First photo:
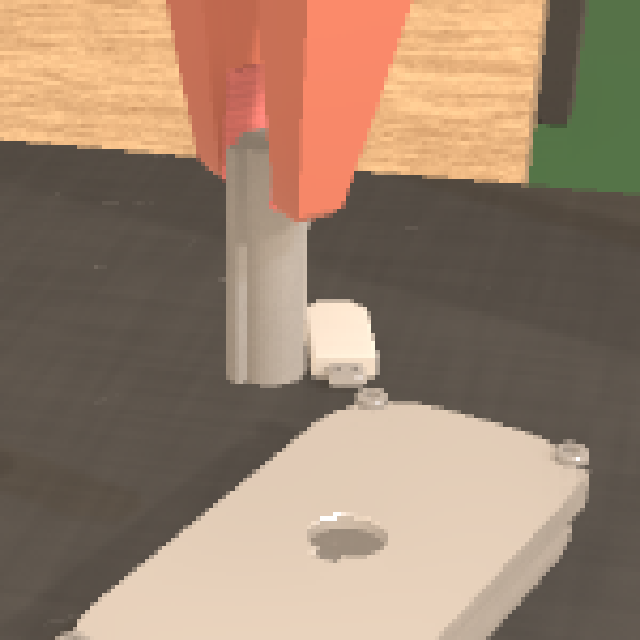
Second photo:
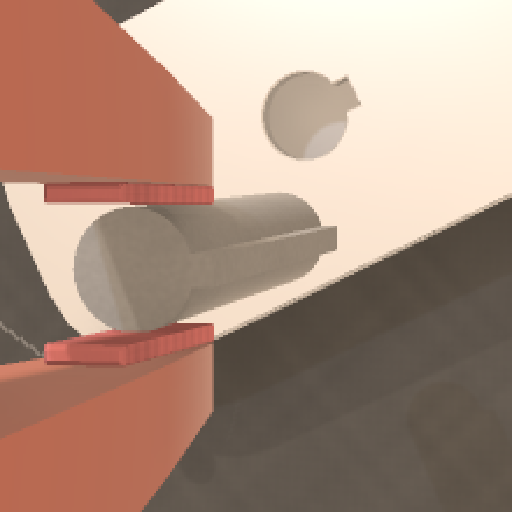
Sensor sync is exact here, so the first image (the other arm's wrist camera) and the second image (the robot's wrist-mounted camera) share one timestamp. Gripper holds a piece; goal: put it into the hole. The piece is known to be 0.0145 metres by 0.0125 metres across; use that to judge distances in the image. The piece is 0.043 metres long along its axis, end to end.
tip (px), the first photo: [270, 370]
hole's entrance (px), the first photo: [347, 535]
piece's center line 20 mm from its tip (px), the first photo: [271, 267]
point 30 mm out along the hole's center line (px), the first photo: [357, 389]
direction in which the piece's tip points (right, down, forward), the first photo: [0.06, 0.85, 0.53]
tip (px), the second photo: [279, 237]
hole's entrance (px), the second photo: [304, 116]
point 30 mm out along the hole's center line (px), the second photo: [232, 102]
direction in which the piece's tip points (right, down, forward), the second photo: [0.15, -0.05, 0.99]
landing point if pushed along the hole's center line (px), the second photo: [337, 229]
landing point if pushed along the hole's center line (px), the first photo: [265, 499]
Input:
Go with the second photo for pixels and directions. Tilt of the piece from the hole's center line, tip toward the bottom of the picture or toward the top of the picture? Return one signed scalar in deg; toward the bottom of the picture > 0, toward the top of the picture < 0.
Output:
-1
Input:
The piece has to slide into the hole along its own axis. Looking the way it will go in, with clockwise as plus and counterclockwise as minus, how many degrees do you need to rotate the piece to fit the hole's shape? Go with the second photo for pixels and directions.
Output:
-25°
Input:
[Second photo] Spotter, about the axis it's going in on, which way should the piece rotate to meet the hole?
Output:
Counterclockwise
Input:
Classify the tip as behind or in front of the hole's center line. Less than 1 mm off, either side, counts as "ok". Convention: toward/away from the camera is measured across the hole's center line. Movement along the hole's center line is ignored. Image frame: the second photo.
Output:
in front
